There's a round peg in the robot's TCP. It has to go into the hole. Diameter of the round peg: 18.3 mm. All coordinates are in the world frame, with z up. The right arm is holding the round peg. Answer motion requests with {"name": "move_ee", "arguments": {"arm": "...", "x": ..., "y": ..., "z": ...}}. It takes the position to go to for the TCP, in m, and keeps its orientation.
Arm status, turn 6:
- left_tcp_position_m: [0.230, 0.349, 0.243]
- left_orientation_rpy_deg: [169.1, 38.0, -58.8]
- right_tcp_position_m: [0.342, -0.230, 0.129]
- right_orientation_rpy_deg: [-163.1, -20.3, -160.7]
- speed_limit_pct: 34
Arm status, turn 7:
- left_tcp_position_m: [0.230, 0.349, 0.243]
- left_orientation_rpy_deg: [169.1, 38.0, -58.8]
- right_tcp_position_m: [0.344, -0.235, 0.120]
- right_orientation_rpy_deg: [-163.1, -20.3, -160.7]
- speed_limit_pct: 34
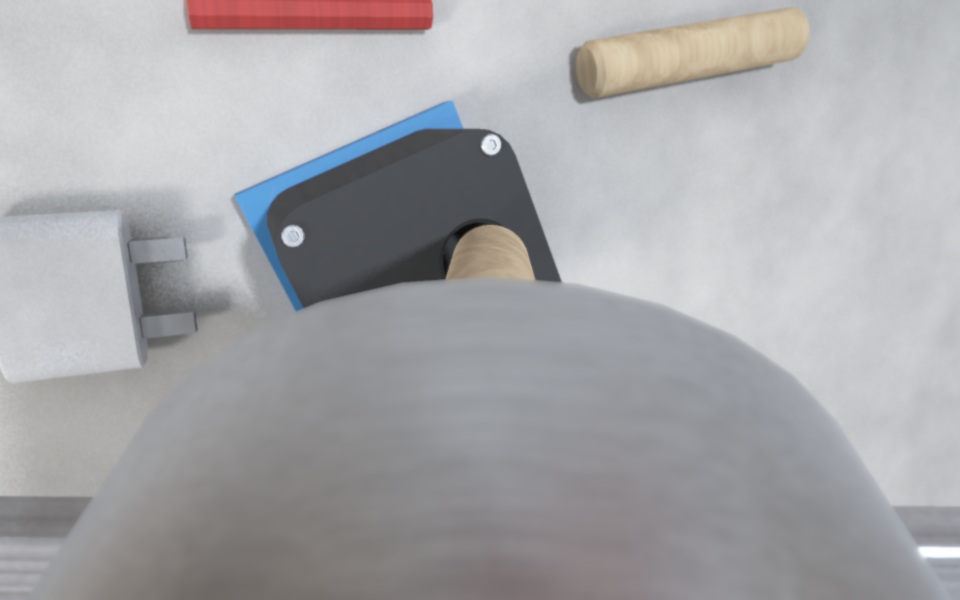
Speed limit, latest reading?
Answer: 34%

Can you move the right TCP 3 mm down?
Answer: {"name": "move_ee", "arguments": {"arm": "right", "x": 0.344, "y": -0.235, "z": 0.117}}

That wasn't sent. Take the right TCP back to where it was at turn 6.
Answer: {"name": "move_ee", "arguments": {"arm": "right", "x": 0.342, "y": -0.230, "z": 0.129}}
